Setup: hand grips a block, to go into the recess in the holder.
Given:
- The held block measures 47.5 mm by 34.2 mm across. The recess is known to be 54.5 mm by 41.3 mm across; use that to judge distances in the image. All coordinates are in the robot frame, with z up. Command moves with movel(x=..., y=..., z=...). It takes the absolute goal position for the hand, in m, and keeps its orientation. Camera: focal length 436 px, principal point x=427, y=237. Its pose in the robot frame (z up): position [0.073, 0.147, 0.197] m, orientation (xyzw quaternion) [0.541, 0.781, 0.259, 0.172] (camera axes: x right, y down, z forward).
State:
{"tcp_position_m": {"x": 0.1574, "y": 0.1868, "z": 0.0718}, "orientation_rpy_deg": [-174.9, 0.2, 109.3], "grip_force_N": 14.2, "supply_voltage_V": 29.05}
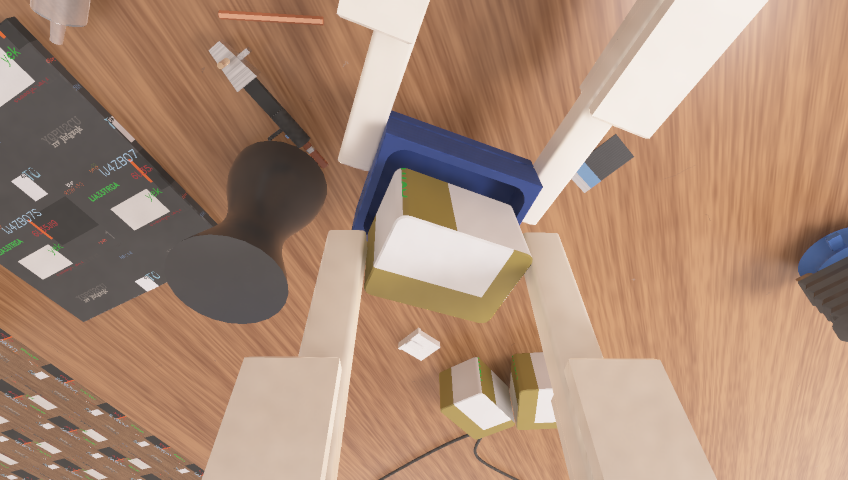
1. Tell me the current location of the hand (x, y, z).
{"x": 0.1574, "y": 0.1868, "z": 0.0718}
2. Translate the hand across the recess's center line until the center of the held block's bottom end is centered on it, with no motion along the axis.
movel(x=0.1555, y=0.1874, z=0.0718)
